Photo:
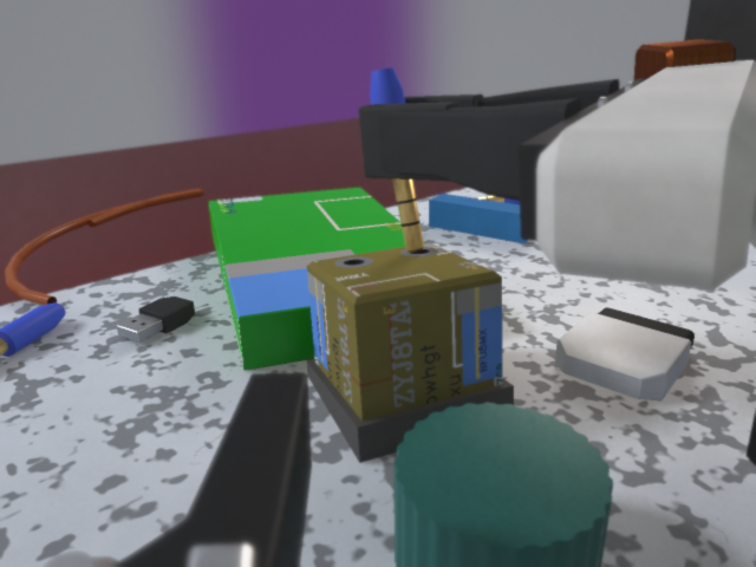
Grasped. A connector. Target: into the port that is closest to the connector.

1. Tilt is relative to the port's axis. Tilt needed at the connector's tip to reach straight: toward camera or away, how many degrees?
Away, 3.8°
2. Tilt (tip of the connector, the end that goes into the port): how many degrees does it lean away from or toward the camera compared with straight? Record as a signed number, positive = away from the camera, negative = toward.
-3.8°
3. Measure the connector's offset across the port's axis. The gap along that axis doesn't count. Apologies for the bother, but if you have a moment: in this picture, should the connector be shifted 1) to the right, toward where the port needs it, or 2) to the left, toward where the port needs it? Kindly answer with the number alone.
1
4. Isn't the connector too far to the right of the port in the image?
No
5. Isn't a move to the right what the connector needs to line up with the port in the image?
Yes
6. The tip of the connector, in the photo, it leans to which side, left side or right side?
right
